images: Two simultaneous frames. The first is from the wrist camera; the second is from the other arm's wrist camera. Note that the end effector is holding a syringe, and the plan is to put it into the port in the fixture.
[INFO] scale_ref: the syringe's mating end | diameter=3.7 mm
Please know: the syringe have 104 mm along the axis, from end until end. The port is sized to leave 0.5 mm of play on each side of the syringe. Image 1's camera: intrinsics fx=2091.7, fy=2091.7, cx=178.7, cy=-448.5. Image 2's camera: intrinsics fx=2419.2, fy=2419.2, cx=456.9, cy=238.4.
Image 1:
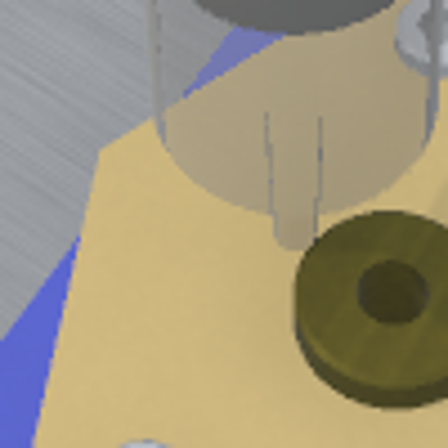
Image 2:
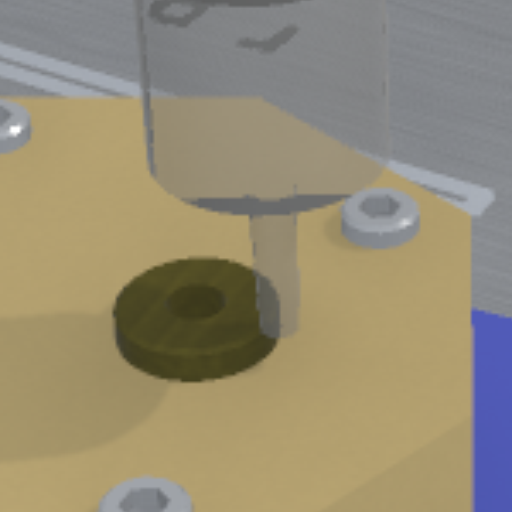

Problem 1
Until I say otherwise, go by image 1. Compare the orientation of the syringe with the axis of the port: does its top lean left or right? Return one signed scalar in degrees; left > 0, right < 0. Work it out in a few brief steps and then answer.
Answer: Leading end at (295, 231)
20 mm back along its center line: (293, 47)
If it were straight, that would be at (291, 37)
The difference has a component of 2.8 px right
At about 16.34 px/mm, that's 2.8 / 16.34 = 0.2 mm
Its top leans asin(0.2 / 20) = 1° that way, so its leading end points left
So: -1
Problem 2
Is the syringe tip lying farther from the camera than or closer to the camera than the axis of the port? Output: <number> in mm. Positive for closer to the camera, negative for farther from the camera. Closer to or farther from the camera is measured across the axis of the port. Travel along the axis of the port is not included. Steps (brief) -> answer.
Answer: Image 1: leading end at (295, 231), port at (392, 292)
Image 2: leading end at (279, 327), port at (196, 301)
Let g be the gap along the axis, d the offset away from image 1's camera, and s the offset to the right in image 1
s ≈ -6.4 mm
In image 1 it looks 3.5 mm out along the axis: 0.55 g + 0.84 d + 0.03 s = 3.5
In image 2 it looks -2.4 mm out along the axis: 0.81 g - 0.58 d + 0.02 s = -2.4
Solving: g = 0.2 mm, d = 4.2 mm
So: -4.2
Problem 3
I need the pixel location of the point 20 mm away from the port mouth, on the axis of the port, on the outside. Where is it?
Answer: (397, 98)
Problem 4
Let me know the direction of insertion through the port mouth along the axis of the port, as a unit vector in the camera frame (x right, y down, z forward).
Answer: [0.05, 0.79, 0.61]
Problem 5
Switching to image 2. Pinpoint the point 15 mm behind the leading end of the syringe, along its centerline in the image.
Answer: (269, 160)
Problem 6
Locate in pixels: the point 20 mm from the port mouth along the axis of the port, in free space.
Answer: (180, 83)
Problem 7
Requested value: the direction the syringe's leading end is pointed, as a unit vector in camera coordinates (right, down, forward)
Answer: [0.01, 0.85, 0.53]
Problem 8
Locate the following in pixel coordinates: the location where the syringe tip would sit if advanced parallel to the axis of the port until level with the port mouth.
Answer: (279, 329)
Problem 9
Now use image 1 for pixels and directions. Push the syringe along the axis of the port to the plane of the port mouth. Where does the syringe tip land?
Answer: (295, 233)
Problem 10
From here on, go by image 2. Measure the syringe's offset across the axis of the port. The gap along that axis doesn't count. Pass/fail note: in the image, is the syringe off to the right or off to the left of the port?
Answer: Off to the right
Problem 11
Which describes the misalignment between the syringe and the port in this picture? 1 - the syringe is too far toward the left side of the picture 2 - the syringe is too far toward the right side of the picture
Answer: 2
